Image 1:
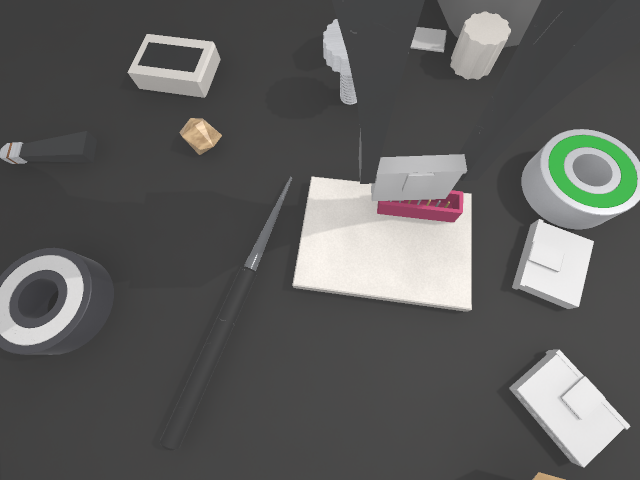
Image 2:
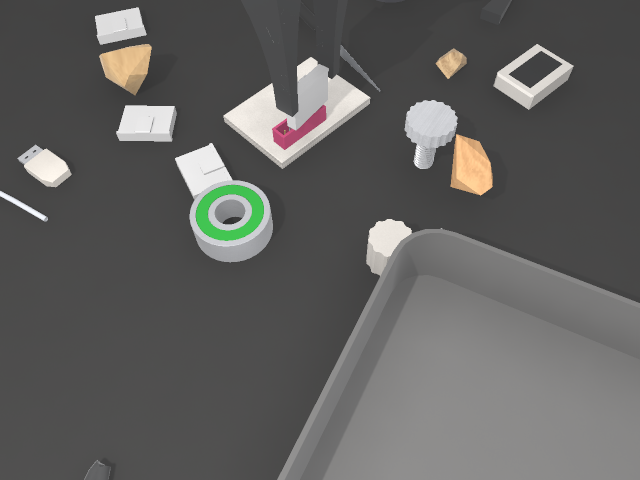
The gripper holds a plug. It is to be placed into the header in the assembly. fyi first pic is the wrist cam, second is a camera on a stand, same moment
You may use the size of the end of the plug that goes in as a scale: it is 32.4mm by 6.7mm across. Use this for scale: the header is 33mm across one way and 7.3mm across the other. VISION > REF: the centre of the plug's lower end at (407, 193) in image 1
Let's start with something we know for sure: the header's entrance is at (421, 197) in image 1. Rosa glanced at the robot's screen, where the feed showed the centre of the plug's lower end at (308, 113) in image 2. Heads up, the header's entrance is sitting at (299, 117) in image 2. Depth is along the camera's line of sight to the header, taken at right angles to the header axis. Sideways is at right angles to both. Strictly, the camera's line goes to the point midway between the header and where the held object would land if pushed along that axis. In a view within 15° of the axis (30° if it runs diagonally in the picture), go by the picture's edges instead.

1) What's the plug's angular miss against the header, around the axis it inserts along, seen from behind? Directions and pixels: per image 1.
9 degrees counterclockwise
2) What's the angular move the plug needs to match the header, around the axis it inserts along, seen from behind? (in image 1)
9 degrees clockwise
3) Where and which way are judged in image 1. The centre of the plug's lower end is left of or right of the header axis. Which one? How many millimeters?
Left, 6 mm
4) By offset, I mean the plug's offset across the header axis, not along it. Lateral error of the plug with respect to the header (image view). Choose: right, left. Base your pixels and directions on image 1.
Left
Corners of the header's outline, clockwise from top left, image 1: (384, 186), (459, 194), (459, 209), (383, 201)
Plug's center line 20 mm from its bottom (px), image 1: (417, 170)
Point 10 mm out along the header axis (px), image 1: (427, 187)
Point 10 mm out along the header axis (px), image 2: (298, 105)
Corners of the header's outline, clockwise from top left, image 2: (275, 128), (314, 101), (322, 106), (283, 135)
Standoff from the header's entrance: 0 mm
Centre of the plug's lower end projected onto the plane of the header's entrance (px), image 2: (308, 113)
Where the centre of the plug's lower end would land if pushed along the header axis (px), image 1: (407, 193)
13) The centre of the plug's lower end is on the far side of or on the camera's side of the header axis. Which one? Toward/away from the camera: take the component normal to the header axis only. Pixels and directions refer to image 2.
Far side
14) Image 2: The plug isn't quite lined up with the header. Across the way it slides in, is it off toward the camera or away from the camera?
away
